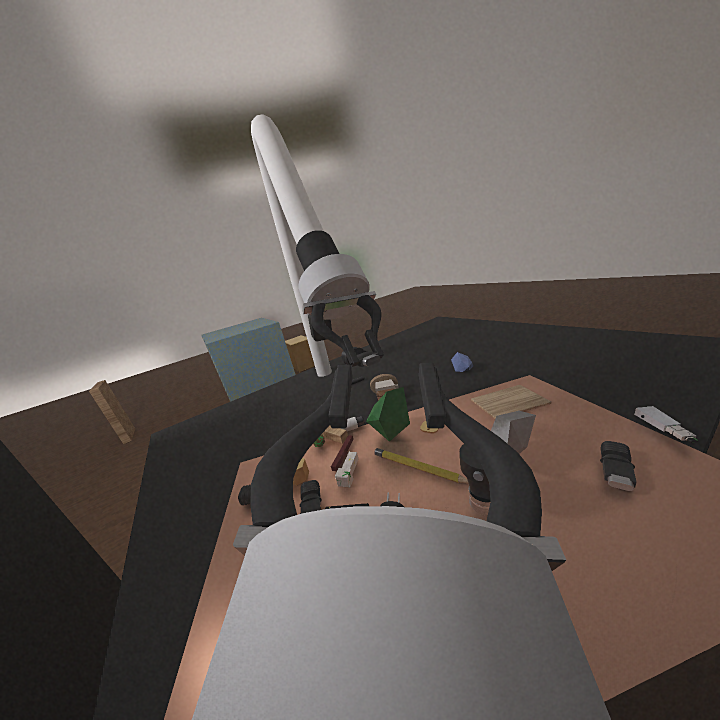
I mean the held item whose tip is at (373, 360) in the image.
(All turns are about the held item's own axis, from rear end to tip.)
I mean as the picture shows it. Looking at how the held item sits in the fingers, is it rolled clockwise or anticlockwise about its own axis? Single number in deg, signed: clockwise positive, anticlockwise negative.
-4.7

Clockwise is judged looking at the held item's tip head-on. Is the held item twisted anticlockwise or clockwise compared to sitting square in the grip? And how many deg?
4.7 degrees anticlockwise

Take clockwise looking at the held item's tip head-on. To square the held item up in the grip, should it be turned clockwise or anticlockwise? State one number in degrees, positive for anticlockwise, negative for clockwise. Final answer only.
-4.7
